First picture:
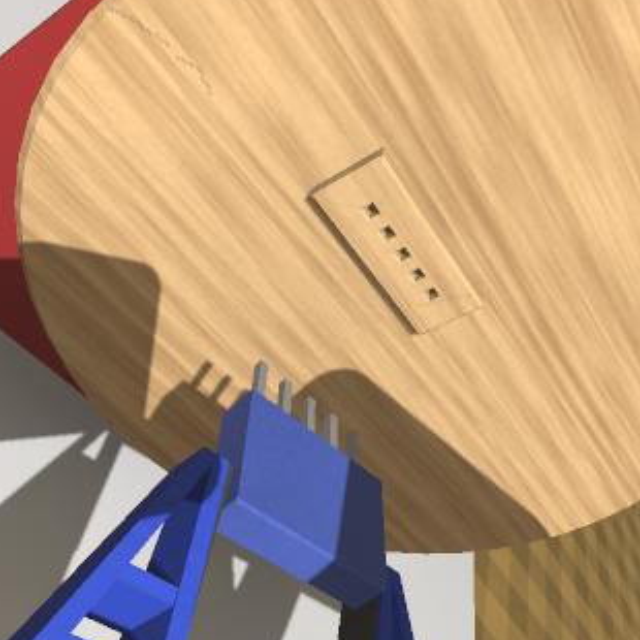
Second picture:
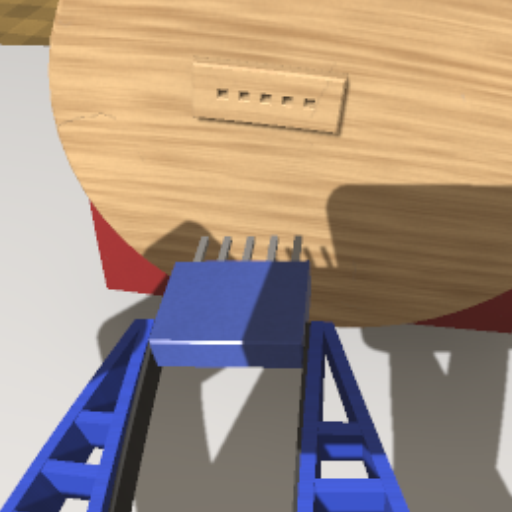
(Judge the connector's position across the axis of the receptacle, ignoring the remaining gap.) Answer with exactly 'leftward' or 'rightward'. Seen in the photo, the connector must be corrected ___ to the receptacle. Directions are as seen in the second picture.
leftward
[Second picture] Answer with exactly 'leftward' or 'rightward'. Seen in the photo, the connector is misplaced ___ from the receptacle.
rightward
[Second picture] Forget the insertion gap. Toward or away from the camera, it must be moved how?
Toward the camera
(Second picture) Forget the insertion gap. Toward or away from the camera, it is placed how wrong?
Too far away from the camera
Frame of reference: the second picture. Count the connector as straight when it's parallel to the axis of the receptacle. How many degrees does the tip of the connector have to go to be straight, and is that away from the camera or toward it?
9°, toward the camera
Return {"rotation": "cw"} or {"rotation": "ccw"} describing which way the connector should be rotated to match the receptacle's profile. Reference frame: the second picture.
{"rotation": "cw"}
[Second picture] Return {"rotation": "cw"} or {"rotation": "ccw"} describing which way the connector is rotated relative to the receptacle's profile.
{"rotation": "ccw"}
